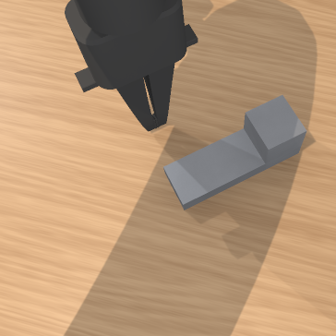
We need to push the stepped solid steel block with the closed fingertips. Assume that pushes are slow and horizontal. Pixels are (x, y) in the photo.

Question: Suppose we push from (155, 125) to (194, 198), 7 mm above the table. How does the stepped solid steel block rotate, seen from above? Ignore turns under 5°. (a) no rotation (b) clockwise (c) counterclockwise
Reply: c
